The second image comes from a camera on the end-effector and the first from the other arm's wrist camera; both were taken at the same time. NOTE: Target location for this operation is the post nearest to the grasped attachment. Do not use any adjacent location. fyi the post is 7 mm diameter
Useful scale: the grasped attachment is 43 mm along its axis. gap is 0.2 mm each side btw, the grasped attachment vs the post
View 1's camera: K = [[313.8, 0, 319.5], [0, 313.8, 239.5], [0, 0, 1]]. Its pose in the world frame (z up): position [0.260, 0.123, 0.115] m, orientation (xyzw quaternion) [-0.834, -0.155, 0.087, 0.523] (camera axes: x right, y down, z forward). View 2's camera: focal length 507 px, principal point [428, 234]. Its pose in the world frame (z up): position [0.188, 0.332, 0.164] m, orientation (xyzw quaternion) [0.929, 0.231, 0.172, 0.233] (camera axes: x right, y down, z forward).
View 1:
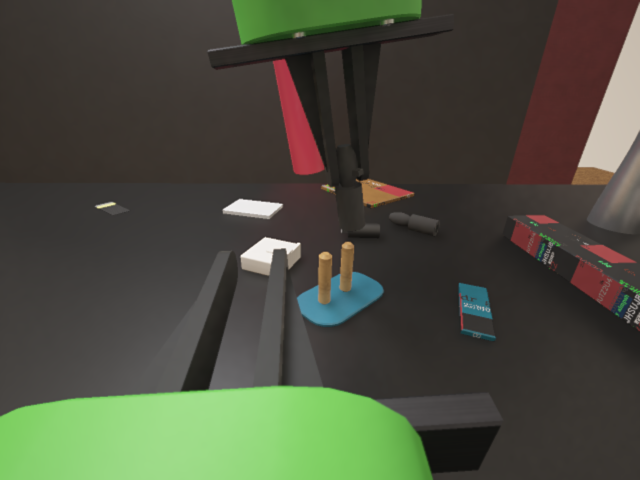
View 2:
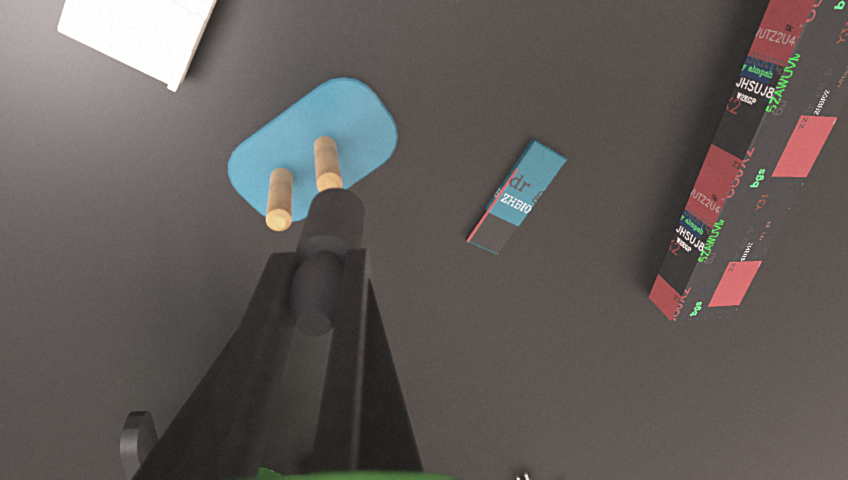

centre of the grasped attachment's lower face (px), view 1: [352, 225]
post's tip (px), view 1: [348, 243]
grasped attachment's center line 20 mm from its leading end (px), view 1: [348, 191]
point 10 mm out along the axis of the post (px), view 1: [349, 227]
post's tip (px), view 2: [329, 186]
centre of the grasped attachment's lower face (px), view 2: [337, 211]
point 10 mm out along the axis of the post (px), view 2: [331, 203]
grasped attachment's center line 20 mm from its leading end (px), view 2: [328, 254]
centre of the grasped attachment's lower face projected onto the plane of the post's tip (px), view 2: [334, 191]
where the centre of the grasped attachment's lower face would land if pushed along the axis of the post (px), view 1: [351, 244]

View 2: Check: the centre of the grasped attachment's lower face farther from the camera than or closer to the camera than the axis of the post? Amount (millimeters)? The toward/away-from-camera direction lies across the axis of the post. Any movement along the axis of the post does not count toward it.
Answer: 1.6 mm farther

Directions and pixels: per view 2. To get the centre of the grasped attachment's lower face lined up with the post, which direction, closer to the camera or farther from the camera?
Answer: closer

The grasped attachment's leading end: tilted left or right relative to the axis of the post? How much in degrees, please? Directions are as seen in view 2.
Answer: 10° right
